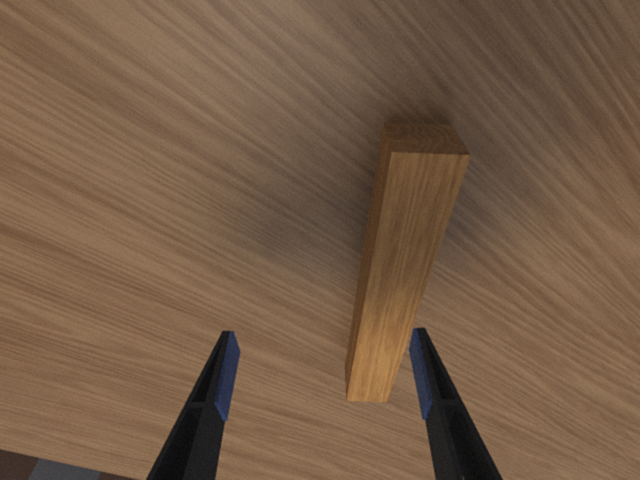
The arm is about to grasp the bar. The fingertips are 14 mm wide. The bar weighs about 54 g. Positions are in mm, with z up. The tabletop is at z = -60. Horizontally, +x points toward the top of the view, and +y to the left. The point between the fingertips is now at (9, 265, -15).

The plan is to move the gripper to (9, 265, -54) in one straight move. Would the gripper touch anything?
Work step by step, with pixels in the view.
Path of the gripper's tip: (323, 339) to (323, 266)
Height above the table: 45 mm to 6 mm
After 23 mm, a finger hits the bar at (402, 301).
Answer: Yes

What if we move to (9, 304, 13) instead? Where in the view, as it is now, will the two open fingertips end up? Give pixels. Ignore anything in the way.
(102, 413) and (303, 412)

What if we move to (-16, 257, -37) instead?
(268, 331) and (409, 329)
